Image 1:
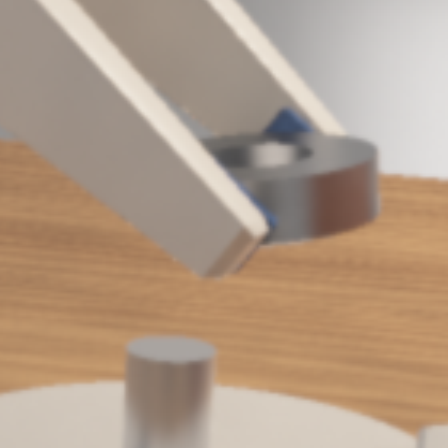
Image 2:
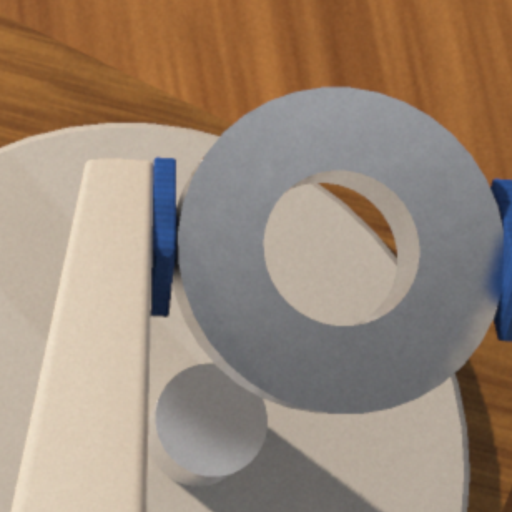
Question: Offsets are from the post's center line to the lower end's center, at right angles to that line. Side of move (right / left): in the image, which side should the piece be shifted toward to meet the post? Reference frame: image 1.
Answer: Left

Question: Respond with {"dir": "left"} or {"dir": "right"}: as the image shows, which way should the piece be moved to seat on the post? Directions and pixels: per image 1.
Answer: {"dir": "left"}

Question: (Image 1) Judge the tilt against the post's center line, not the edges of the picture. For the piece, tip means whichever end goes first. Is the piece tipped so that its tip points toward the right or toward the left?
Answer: Its tip points toward the right.

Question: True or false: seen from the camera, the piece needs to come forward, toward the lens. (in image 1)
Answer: False

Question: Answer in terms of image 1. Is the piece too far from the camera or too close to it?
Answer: Too close to the camera, by 13 mm.
